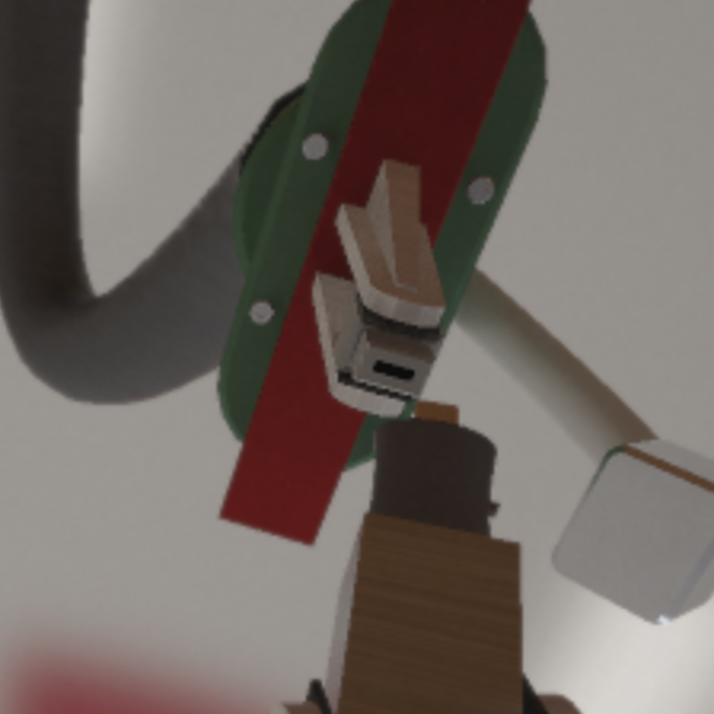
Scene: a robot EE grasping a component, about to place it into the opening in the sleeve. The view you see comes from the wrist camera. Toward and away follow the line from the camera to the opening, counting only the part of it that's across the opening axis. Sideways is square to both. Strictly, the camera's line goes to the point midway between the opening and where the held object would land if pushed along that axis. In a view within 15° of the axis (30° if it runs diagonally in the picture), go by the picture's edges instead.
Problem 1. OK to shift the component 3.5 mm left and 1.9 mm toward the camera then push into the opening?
Not yet. Swing the component's back end 13° right and 17° toward the camera, pivoting on its tip. Twist it 7° clockwise, as seen from its back end. Then make that move, and guide it straight in.

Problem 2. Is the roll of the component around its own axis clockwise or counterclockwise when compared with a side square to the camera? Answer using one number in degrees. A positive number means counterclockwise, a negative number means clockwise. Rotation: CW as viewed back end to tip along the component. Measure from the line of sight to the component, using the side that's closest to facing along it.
-12
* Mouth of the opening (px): (393, 370)
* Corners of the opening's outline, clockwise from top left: (376, 360), (415, 371), (411, 381), (372, 370)
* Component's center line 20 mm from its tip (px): (428, 525)
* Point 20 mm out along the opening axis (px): (406, 419)
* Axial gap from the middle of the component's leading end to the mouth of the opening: 13.2 mm
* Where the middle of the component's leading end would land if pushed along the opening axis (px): (426, 375)
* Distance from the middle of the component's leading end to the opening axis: 4.0 mm
